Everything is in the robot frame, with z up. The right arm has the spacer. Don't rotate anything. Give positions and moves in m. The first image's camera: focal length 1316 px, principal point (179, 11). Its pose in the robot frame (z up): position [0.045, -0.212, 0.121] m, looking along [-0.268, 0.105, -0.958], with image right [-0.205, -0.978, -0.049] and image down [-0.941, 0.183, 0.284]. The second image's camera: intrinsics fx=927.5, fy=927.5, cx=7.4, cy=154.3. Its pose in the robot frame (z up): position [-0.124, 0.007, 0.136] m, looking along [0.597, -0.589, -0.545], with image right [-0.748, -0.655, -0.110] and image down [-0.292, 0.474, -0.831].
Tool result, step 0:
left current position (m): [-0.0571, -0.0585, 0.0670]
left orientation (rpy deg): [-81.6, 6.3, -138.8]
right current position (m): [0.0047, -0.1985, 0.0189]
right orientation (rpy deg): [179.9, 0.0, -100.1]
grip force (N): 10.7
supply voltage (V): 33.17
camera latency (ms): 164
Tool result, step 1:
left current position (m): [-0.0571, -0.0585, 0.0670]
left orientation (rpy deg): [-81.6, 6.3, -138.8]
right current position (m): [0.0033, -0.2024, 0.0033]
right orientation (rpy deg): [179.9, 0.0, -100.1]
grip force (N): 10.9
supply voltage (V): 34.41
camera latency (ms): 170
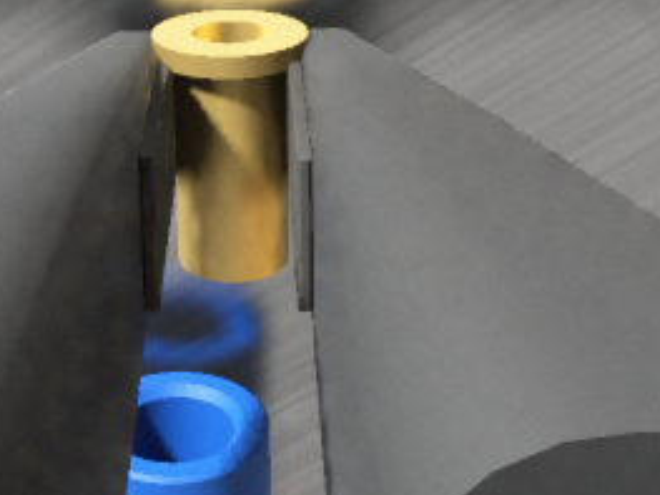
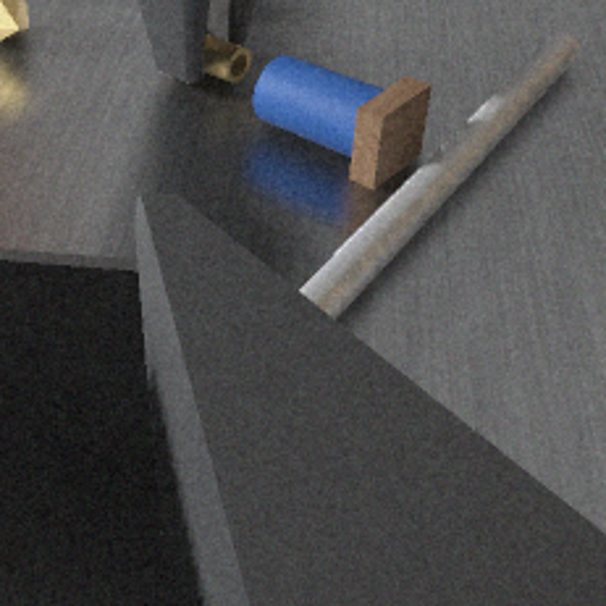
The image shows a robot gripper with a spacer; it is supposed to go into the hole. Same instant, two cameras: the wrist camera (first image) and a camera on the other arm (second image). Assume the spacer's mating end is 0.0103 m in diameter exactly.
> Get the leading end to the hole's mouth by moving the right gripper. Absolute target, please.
[-0.0120, -0.1937, 0.0051]
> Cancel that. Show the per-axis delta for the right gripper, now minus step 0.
[-0.0014, -0.0039, -0.0156]
